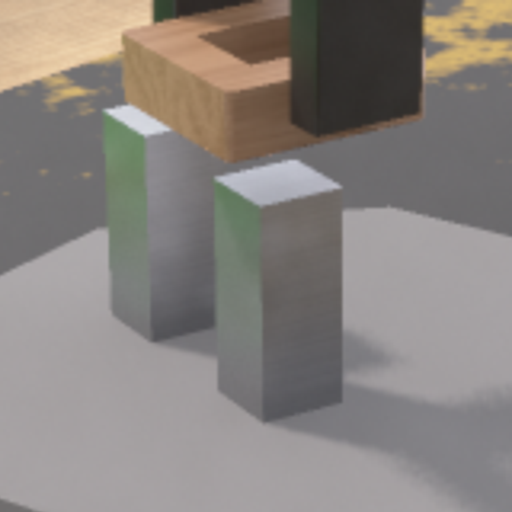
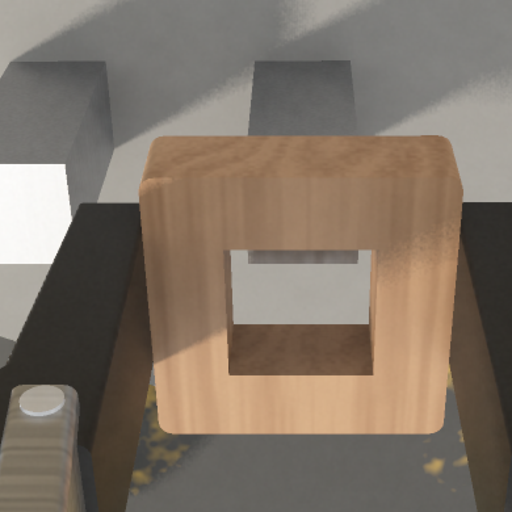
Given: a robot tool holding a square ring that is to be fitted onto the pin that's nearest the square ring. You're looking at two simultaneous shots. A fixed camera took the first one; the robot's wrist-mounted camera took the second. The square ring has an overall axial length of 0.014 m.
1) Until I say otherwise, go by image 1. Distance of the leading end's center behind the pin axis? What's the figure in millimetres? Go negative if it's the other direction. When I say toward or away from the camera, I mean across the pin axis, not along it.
0
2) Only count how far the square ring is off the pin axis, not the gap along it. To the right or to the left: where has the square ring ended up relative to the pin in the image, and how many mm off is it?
To the left, 1 mm
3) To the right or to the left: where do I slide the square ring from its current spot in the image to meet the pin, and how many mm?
To the right, 1 mm
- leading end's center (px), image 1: (272, 109)
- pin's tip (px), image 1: (277, 182)
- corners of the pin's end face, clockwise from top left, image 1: (213, 178), (294, 159), (342, 187), (260, 206)
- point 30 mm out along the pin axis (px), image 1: (276, 29)
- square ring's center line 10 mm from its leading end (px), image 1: (271, 58)
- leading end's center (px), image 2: (300, 265)
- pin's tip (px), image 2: (303, 215)
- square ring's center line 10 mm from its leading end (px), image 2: (300, 301)
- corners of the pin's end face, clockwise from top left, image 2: (245, 163), (361, 163), (357, 263), (248, 263)
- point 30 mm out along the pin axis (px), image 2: (303, 317)
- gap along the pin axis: 15 mm
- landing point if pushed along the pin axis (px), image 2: (300, 219)
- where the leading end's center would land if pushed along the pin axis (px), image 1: (273, 182)
